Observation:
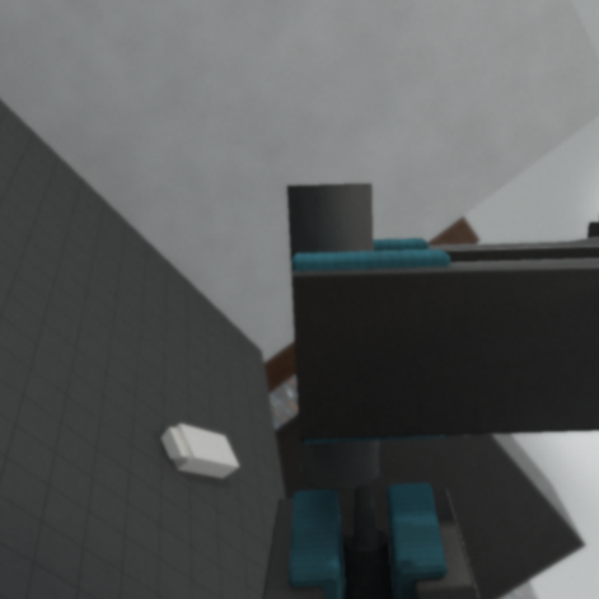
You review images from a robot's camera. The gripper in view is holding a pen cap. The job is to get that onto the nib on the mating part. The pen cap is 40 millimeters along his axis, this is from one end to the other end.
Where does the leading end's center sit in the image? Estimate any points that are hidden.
[339, 476]

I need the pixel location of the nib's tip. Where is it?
[361, 481]

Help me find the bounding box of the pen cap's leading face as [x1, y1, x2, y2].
[300, 462, 378, 491]

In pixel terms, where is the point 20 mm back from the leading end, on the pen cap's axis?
[334, 337]

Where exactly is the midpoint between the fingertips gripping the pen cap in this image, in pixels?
[299, 334]

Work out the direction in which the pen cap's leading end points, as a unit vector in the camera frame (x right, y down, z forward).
[0.02, 0.97, 0.24]

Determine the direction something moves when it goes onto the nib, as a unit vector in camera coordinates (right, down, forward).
[0.05, 0.94, 0.34]

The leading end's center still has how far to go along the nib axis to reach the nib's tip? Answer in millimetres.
2.2 mm

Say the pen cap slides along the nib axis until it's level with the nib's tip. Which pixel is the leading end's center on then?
[340, 489]

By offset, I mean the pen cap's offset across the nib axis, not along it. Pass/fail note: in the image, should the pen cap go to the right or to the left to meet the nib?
To the right

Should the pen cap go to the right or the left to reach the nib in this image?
The right

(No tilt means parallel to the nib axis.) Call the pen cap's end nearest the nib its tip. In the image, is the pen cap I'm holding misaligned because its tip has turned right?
No

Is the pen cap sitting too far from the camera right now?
No

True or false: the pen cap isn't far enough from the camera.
True

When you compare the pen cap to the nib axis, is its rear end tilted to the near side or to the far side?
far side

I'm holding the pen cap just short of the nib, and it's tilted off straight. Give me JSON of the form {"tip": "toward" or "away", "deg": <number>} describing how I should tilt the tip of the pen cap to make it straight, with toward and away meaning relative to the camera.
{"tip": "away", "deg": 6}
